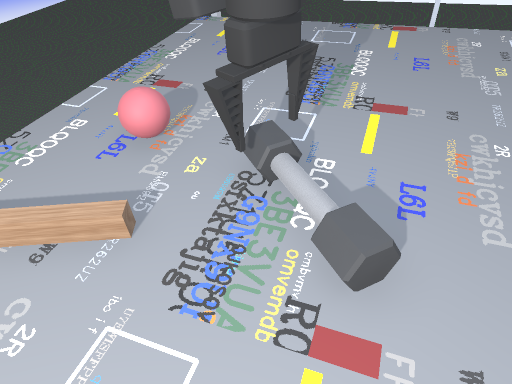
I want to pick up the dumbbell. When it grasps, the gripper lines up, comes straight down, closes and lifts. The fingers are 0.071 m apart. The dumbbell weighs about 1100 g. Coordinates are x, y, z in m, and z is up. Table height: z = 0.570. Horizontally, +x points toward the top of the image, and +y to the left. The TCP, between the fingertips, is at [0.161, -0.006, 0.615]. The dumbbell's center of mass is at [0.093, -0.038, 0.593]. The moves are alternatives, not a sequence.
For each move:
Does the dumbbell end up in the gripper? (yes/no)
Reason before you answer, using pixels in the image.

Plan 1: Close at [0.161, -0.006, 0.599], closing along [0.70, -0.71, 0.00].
Open fingertips: [244, 161] and [290, 132]
Their height above the table: 0.029 m
Way in: clear.
The fingers overlap it by 0.017 m from their tips.
They meet a corner or a slope.
That's too steep for friction to hold.
Answer: no

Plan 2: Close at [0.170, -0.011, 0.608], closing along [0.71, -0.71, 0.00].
Open fingertips: [249, 148] and [294, 121]
Their height above the table: 0.038 m
Way in: clear.
The fingers overlap it by 0.008 m from their tips.
They meet a corner or a slope.
That's too steep for friction to hold.
Answer: no

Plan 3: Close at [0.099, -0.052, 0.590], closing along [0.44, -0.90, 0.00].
Open fingertips: [287, 201] and [350, 176]
Their height above the table: 0.020 m
Way in: clear.
The fingers overlap it by 0.015 m from their tips.
Width at the pads: 0.023 m
Once gripped, the pads press on it head-on.
Weight: about 1100 g
Center of mass: [305, 191], 0.001 m horizontally from the middle of where it's gripped
The pads can hold that.
Answer: yes
